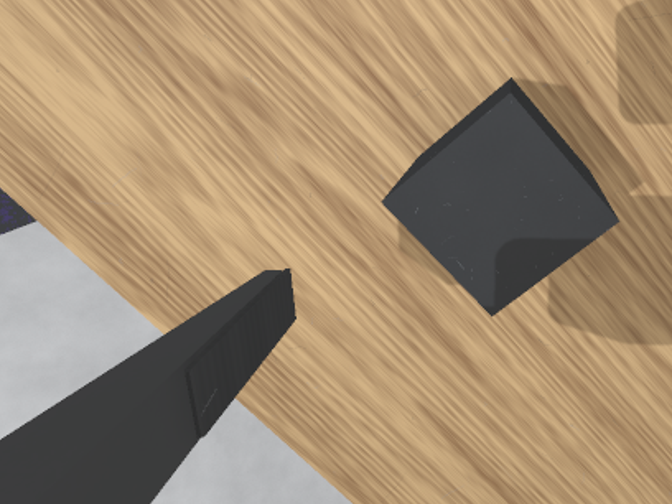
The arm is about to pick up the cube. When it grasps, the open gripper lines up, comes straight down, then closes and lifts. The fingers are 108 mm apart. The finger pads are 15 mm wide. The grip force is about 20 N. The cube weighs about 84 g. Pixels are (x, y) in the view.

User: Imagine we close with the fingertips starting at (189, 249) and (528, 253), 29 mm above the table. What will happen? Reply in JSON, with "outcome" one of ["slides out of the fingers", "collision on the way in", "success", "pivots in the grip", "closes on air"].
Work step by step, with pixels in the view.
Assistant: Way in: a finger hits the cube at (534, 258).
Answer: {"outcome": "collision on the way in"}
